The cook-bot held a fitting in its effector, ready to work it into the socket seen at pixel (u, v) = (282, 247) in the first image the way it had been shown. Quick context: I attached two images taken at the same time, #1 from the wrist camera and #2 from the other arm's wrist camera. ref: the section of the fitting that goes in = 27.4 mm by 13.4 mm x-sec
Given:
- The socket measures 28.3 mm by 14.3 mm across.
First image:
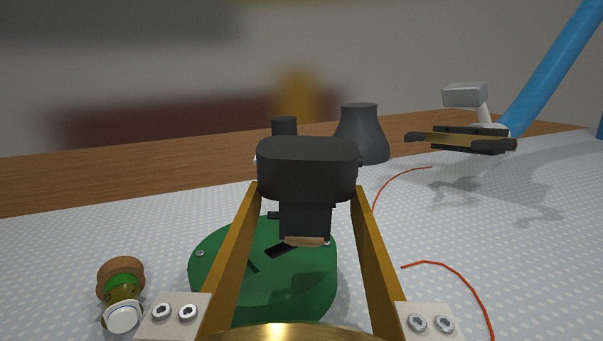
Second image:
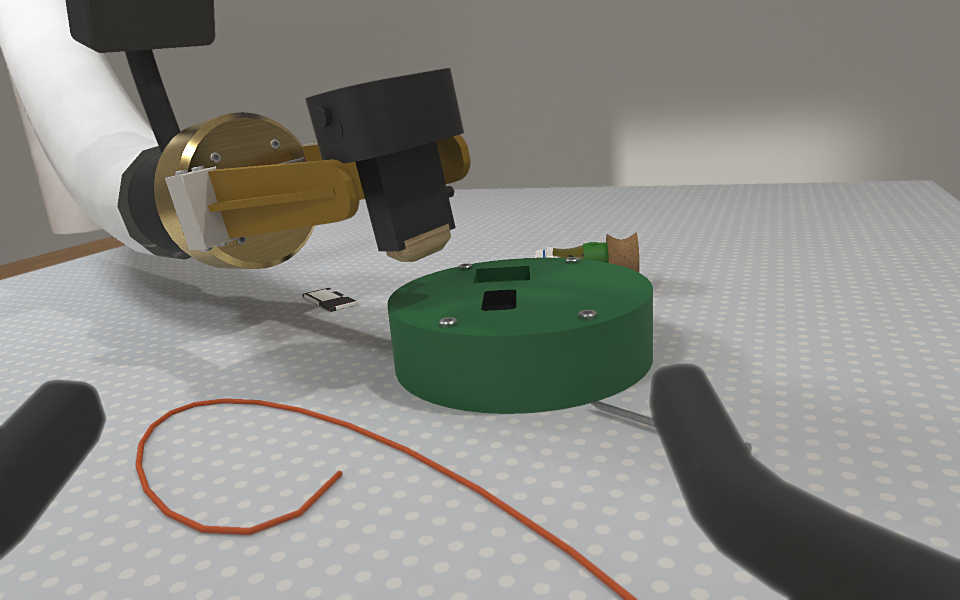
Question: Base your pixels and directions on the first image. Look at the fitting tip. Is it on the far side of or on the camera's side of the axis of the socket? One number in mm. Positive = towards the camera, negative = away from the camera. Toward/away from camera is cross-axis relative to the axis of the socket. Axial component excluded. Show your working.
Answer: The first image: lower end at [304, 242], socket at [282, 247]
The second image: lower end at [422, 255], socket at [499, 299]
Let g be the gap along the axis, d the offset away from the first image's camera, and s the offset to the right in the first image
s ≈ 15.9 mm
In the first image it looks 2.0 mm out along the axis: 0.82 g + 0.57 d - 0.02 s = 2.0
In the second image it looks 20.6 mm out along the axis: 0.96 g - 0.17 d - 0.24 s = 20.6
Solving: g = 20.8 mm, d = -25.9 mm
Answer: 25.9
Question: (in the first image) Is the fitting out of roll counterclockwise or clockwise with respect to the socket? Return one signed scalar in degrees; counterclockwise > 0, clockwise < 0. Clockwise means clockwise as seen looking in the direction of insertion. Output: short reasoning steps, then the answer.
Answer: Across its lower end, its midline runs from [291, 241] to [317, 242]
Matched to the socket, that would run from [293, 247] to [314, 237]
So it's rolled about 38° clockwise
Answer: -38
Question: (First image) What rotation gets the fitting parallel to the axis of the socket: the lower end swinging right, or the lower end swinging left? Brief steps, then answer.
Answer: Lower end at [304, 242]
50 mm back along its center line: [306, 177]
If it were straight, that would be at [300, 173]
The difference has a component of 5.6 px right
At about 1.63 px/mm, that's 5.6 / 1.63 = 3.4 mm
Its back end leans asin(3.4 / 50) = 4° that way, so its lower end points left
Answer: Right
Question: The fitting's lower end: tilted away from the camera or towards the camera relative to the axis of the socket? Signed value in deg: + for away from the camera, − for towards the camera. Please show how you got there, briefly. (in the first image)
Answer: If it were straight, the fitting would be seen about 56° from end-on
It's seen about 50° from end-on
Its back end leans 56 - 50 = 6° towards the camera, so its lower end points away from the camera
Answer: 6
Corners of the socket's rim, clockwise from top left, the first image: [262, 250], [292, 237], [302, 245], [271, 259]
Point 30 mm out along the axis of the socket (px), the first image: [279, 214]
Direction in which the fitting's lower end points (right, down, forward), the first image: [-0.02, 0.90, 0.44]
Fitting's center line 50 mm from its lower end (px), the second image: [392, 134]
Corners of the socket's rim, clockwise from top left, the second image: [484, 291], [516, 289], [516, 309], [480, 311]
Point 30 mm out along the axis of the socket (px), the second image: [494, 229]
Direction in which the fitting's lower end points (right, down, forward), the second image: [0.21, 0.94, 0.28]
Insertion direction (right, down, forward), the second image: [0.08, 0.95, 0.29]
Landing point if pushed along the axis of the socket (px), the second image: [427, 303]
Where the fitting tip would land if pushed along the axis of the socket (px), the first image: [305, 267]
